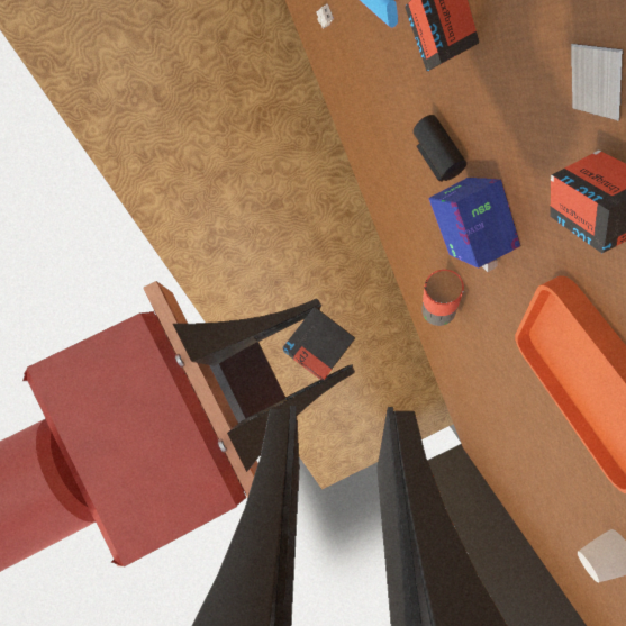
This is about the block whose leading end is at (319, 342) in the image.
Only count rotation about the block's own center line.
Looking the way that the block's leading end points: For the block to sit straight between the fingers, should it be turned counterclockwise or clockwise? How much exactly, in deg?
25° counterclockwise
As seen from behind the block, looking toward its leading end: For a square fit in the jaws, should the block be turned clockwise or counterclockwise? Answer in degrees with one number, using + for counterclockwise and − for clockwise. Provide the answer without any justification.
25
